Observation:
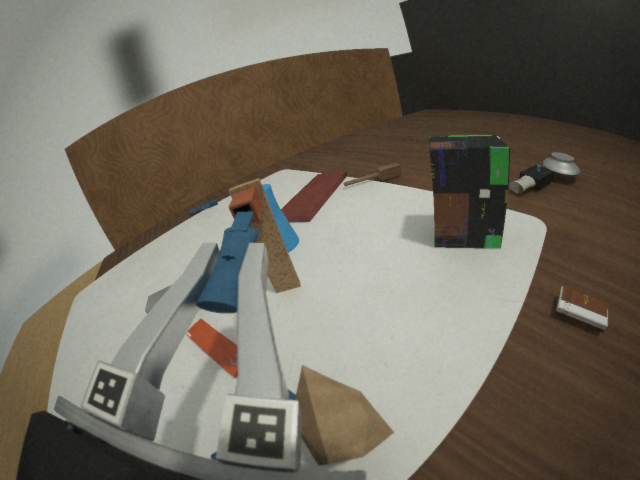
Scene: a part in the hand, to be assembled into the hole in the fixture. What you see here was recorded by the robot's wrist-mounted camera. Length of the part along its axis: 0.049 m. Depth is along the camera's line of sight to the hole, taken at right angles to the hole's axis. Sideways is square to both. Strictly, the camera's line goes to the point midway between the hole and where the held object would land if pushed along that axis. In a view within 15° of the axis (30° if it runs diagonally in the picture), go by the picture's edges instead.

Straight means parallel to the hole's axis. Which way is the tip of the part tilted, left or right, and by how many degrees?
Right, 3 degrees
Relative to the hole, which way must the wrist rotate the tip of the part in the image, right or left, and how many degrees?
Left, 3 degrees
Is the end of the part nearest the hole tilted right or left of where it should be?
right
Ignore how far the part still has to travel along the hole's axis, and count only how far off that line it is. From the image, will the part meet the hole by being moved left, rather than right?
Yes
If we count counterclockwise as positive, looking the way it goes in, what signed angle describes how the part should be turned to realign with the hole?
15°
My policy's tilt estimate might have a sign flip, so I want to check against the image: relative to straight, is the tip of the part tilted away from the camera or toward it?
The tip is tilted toward the camera.
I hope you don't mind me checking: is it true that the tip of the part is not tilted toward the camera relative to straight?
No
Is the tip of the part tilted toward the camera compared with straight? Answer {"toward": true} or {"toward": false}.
{"toward": true}
